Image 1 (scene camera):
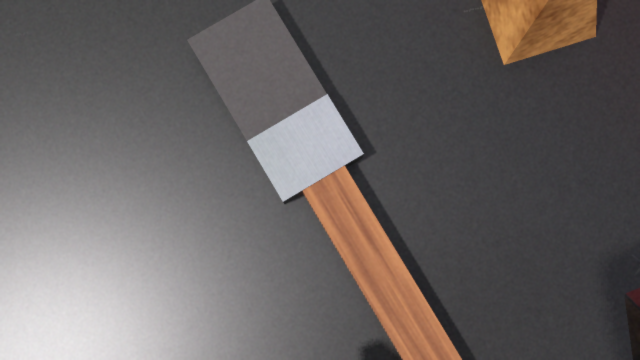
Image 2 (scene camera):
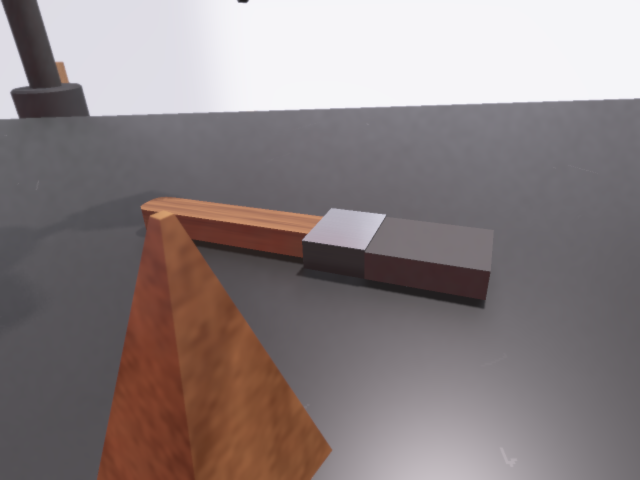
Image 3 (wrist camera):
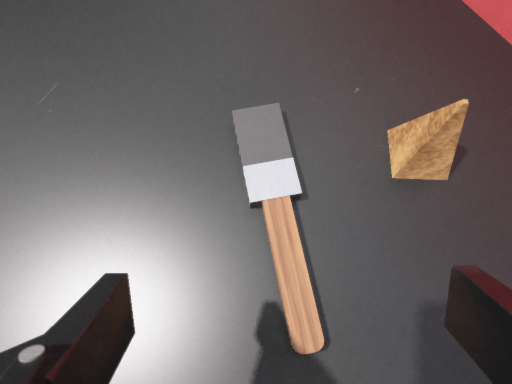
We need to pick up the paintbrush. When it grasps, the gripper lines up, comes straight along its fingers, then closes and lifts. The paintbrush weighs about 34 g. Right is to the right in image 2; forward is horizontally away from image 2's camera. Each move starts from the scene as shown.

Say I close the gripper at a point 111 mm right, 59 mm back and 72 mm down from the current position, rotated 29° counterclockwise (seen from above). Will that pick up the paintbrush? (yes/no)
no

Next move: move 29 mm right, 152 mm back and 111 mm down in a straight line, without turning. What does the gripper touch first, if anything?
The table

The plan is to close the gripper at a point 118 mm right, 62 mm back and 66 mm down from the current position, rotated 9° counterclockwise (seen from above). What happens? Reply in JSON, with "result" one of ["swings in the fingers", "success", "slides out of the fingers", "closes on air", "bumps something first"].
{"result": "closes on air"}

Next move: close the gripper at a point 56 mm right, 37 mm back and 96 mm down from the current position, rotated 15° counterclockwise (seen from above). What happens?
It's held firmly, and lifts cleanly.

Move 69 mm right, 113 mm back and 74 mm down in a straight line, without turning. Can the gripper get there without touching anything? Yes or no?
No

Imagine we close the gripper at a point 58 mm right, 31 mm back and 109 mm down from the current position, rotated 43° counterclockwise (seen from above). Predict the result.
A finger hits the table on the way in.
